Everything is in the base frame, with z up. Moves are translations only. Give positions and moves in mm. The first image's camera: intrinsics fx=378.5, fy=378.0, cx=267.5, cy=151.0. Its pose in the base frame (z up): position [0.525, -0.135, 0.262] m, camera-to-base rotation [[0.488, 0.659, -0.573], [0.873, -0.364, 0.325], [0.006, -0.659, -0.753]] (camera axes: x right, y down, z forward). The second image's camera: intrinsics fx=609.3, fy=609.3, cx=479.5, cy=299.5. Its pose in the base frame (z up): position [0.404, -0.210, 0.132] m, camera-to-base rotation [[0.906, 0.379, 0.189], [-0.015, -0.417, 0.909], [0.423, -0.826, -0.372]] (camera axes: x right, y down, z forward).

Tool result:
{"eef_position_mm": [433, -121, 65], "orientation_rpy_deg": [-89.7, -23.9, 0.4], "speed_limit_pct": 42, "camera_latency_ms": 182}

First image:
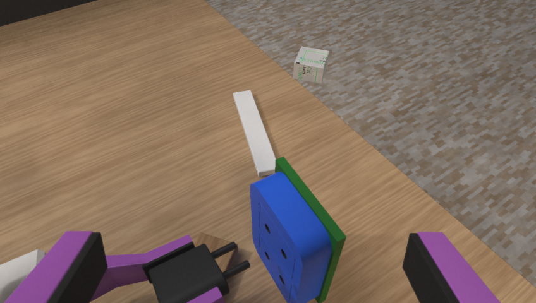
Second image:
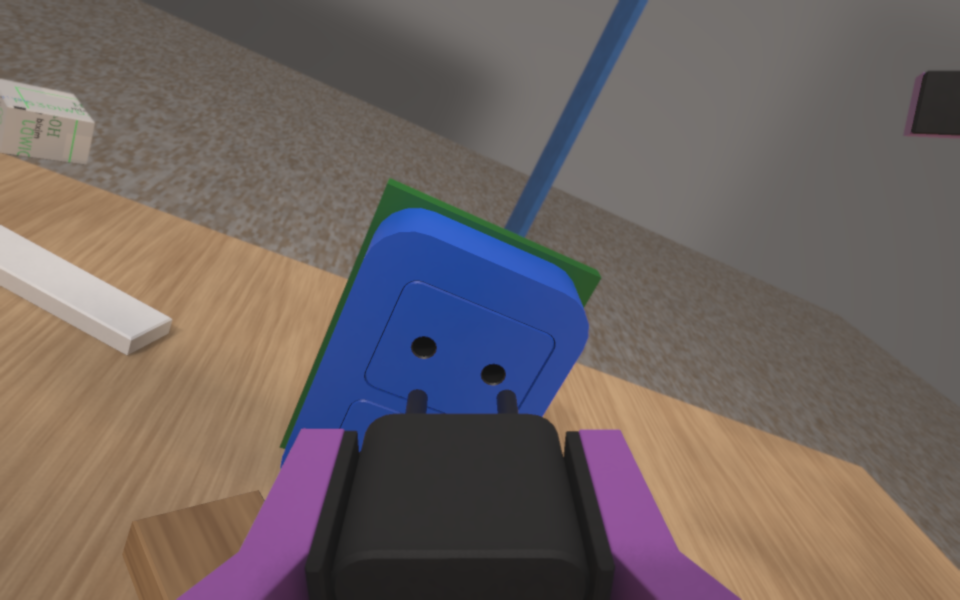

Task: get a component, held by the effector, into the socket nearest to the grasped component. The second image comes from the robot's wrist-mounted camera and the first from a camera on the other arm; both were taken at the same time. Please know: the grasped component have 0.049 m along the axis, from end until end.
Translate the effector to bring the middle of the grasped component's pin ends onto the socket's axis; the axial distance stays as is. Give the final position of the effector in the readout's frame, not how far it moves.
[434, -121, 61]
